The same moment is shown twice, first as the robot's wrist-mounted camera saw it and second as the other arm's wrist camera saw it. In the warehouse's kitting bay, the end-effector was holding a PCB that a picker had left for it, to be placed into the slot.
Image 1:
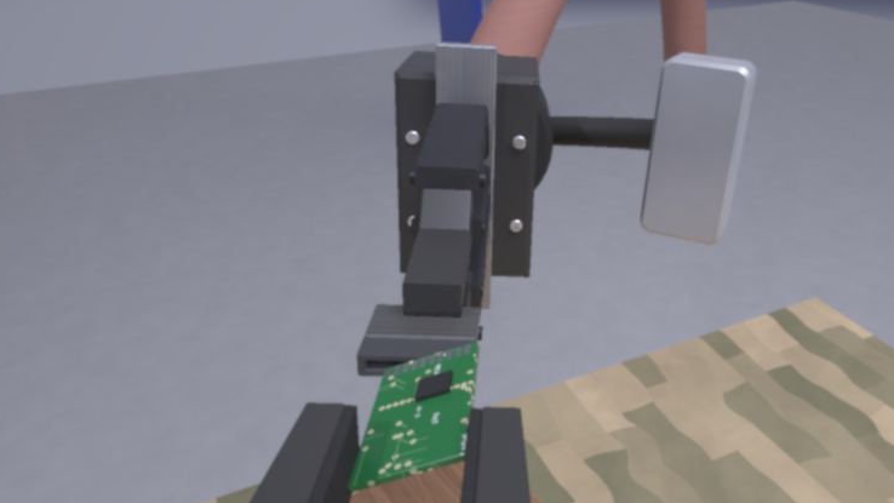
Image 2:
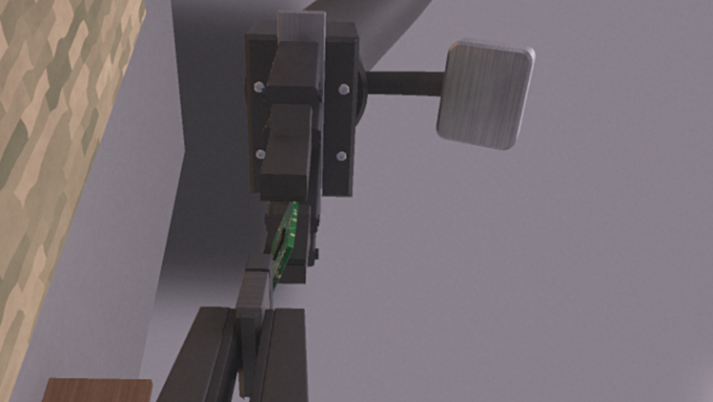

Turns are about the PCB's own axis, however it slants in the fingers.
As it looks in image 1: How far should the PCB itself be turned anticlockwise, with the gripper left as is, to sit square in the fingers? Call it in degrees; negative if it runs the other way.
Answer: -21
